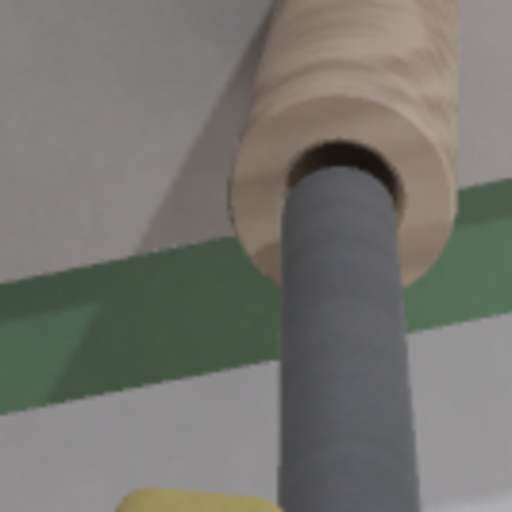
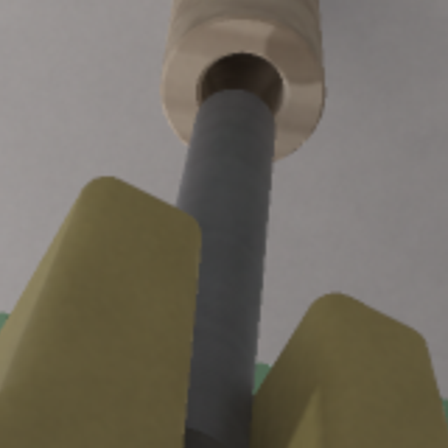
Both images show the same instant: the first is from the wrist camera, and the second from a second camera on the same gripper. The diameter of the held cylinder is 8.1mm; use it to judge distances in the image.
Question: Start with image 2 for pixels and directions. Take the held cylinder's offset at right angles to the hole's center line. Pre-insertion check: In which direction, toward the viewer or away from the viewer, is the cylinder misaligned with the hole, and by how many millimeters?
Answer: Away from the viewer, 1 mm
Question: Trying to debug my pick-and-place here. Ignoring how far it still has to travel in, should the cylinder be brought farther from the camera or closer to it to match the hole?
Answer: Closer
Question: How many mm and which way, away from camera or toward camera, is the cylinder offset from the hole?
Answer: 1 mm away from the camera.
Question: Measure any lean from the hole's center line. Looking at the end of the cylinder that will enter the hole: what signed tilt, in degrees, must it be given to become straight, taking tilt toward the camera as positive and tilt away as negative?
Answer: 7°
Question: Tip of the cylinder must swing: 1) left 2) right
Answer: 1
